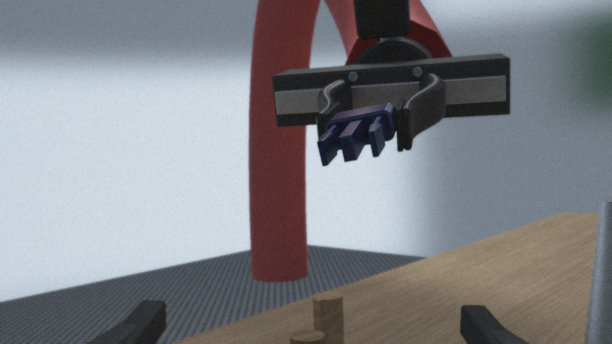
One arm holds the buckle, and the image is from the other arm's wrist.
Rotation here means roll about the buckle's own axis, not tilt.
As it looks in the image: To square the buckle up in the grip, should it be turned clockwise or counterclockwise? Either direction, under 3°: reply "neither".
Clockwise
